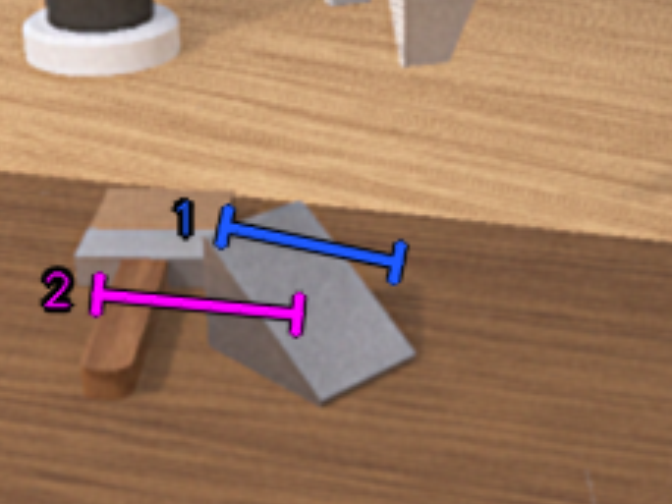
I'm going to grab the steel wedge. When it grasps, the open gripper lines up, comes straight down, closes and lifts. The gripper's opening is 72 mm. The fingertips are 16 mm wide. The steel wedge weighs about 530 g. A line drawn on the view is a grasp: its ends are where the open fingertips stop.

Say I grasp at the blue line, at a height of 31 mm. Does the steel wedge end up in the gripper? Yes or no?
No
